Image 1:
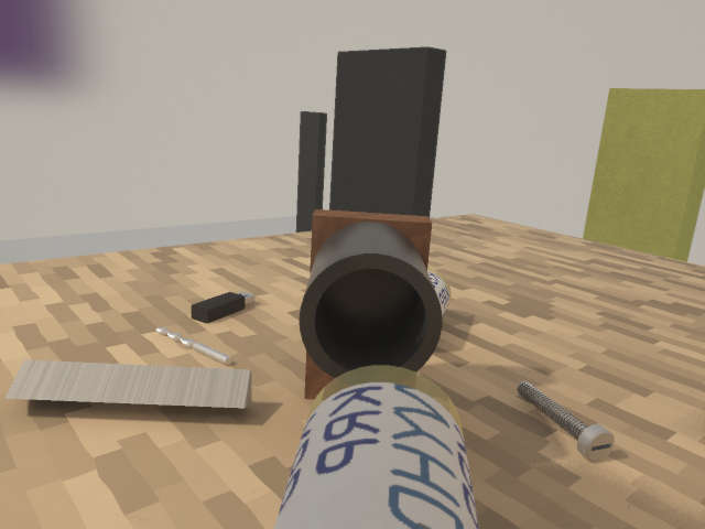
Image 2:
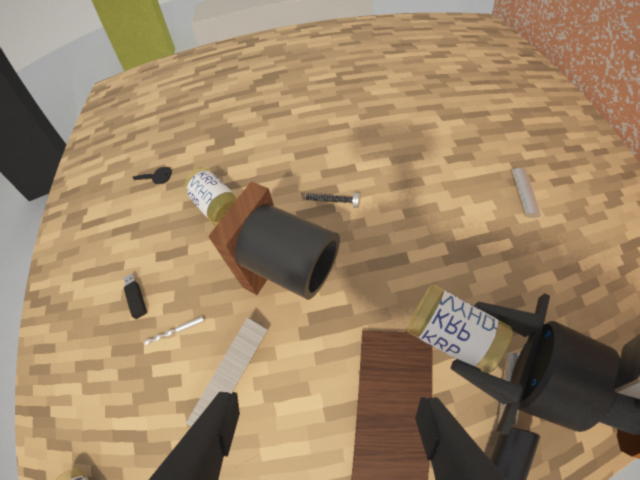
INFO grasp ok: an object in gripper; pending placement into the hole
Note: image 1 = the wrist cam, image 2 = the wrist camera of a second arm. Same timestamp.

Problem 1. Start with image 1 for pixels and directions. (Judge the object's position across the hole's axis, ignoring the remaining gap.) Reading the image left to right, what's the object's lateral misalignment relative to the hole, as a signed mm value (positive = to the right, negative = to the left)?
+1.8 mm
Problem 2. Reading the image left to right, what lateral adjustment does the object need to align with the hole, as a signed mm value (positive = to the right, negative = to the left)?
-1.8 mm
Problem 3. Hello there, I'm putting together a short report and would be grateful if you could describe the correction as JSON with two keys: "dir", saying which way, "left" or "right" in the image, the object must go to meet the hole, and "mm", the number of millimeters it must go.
{"dir": "left", "mm": 1.8}
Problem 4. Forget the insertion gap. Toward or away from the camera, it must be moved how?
Away from the camera
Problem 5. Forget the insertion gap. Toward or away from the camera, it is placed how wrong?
Too much toward the camera
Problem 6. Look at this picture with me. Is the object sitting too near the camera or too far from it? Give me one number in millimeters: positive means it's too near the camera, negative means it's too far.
+1.1 mm
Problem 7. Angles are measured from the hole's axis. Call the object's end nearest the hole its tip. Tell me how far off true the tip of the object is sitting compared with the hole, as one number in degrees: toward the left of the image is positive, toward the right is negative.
-5°
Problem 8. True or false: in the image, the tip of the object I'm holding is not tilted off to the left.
True
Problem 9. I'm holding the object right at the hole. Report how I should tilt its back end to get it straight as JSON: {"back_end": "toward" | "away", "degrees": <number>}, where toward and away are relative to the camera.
{"back_end": "toward", "degrees": 2}
